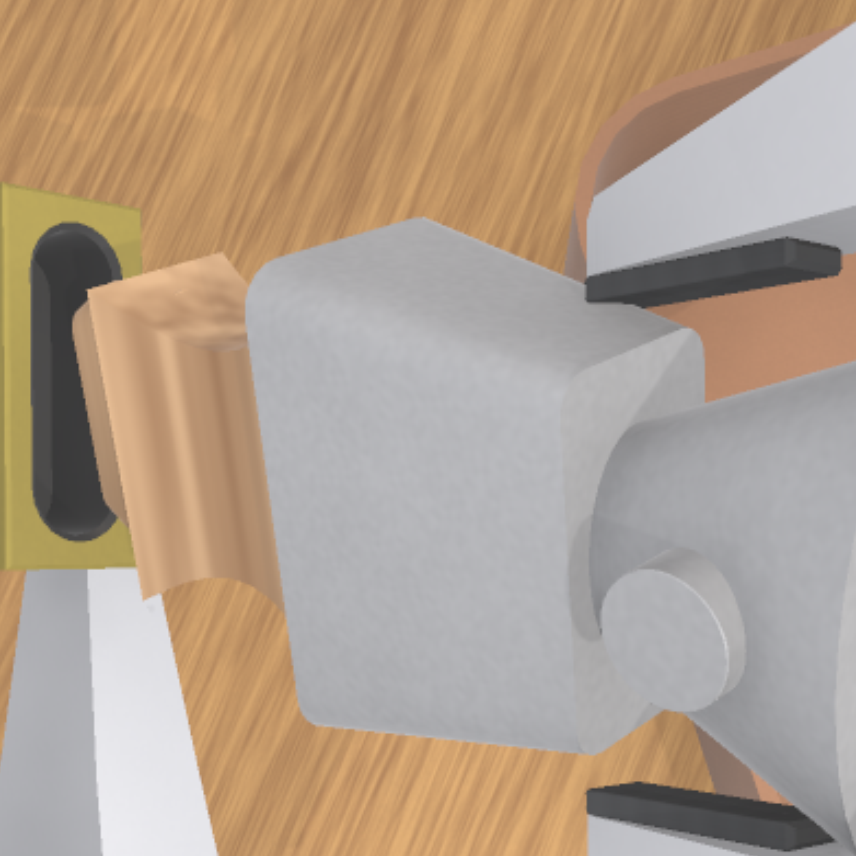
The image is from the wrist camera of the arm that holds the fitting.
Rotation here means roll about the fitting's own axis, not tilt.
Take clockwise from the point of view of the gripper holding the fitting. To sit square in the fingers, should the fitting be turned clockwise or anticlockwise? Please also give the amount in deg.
clockwise, 20°
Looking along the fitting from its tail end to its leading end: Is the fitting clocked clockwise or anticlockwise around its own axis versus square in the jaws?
anticlockwise
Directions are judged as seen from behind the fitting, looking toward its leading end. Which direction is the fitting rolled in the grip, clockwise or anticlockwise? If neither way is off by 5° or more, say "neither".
anticlockwise
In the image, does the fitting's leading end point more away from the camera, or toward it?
away
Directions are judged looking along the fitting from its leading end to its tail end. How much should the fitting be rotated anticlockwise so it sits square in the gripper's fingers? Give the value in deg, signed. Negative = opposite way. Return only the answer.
20
